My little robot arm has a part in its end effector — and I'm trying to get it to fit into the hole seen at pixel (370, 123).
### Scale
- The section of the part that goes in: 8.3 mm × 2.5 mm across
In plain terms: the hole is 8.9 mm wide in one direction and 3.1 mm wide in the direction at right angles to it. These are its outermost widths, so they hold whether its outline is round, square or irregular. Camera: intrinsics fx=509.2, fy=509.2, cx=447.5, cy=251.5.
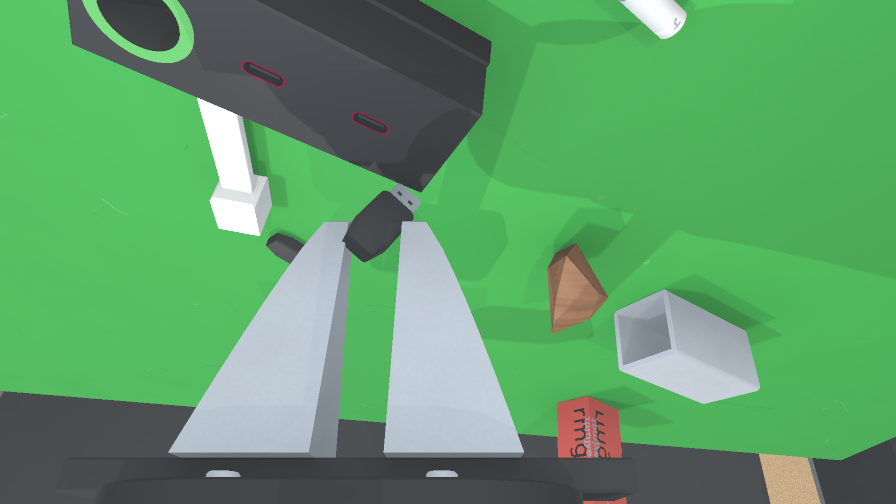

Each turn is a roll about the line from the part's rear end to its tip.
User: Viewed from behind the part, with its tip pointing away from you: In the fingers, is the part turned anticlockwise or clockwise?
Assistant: Clockwise
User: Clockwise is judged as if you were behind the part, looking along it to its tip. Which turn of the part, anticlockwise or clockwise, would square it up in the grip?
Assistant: Anticlockwise
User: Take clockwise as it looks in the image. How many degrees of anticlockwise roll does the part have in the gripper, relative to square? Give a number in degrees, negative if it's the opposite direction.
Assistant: -34
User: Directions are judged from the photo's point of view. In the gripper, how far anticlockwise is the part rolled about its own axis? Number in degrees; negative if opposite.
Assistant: -34
